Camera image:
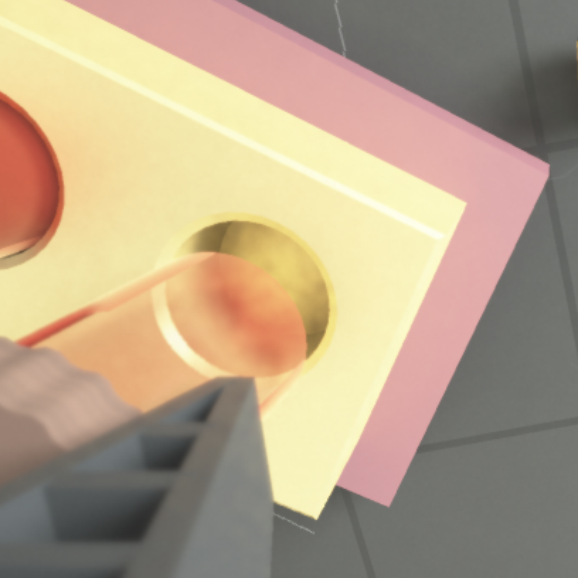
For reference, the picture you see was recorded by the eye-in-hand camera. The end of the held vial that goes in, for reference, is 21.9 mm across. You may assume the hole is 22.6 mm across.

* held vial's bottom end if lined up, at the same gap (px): (223, 320)
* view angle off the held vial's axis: 28 degrees

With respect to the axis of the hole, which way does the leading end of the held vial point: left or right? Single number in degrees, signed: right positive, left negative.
4

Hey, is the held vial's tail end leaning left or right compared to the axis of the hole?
left
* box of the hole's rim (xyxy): [161, 222, 327, 380]

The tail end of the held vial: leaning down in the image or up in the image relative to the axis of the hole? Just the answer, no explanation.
down

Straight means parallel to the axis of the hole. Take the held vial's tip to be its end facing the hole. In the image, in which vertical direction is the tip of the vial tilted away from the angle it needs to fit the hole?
Up
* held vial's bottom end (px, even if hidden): (225, 333)

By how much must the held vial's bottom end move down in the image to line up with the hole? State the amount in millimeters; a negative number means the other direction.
-1.8

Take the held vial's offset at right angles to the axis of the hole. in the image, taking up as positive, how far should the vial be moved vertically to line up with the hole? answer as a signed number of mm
+1.8 mm
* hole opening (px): (245, 303)
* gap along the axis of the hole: 8.9 mm
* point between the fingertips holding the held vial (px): (91, 438)
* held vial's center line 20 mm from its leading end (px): (154, 387)
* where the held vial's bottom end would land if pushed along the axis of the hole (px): (246, 316)
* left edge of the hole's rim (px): (162, 304)
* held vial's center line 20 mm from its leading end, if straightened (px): (164, 382)
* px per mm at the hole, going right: 7.3
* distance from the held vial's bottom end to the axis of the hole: 1.8 mm
